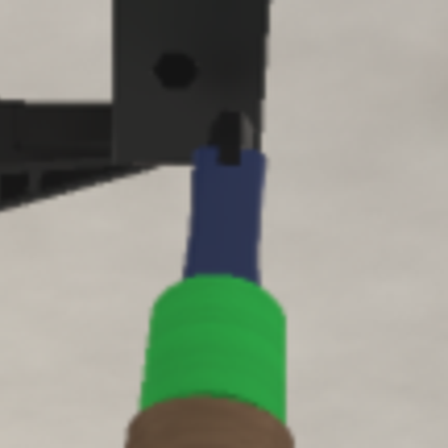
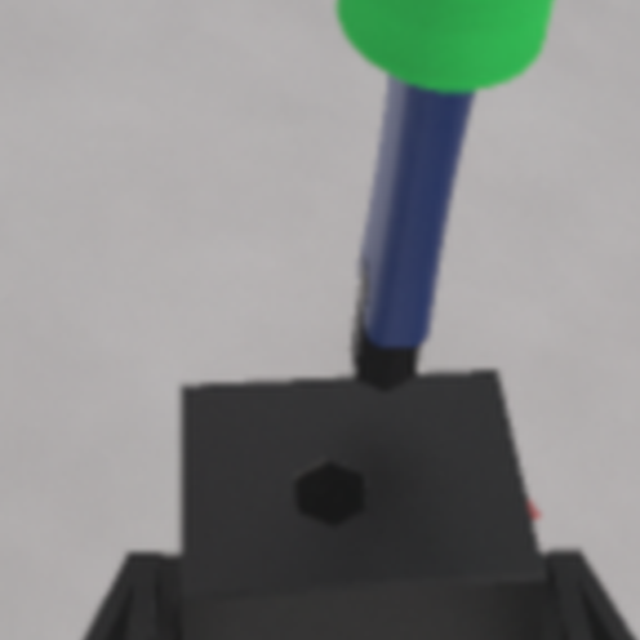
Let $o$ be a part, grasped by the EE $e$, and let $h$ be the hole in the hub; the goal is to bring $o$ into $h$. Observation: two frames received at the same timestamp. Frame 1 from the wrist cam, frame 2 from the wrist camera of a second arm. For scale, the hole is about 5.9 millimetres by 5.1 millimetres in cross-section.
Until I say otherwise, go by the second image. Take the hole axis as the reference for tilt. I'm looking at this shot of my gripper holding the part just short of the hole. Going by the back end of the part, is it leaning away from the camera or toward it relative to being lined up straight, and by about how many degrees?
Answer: Toward the camera, 4°

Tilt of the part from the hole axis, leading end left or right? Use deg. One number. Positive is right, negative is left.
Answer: -4

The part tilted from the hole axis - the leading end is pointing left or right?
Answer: Left

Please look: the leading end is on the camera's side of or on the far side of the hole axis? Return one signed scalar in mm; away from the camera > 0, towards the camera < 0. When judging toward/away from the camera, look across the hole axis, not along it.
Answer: +7

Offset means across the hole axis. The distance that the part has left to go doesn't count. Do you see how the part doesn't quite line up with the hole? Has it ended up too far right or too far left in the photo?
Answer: It's ended up too far right.

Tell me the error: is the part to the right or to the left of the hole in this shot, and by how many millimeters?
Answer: To the right, 3 millimeters
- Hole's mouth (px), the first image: (175, 71)
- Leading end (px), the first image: (232, 125)
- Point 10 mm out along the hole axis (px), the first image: (176, 115)
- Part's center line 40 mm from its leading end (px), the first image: (214, 371)
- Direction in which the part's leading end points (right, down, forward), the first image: [0.10, -0.53, 0.84]
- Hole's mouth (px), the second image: (330, 491)
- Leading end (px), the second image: (381, 366)
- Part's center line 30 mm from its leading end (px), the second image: (433, 58)
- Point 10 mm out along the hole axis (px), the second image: (333, 398)
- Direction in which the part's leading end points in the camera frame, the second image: [-0.08, 0.77, 0.64]
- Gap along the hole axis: 5 mm
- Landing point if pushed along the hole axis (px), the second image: (379, 414)
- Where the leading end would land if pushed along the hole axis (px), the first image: (230, 101)

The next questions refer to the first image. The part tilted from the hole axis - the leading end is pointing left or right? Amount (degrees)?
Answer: Right, 5°

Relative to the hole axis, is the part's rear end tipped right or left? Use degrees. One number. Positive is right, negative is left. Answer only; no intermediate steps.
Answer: -5
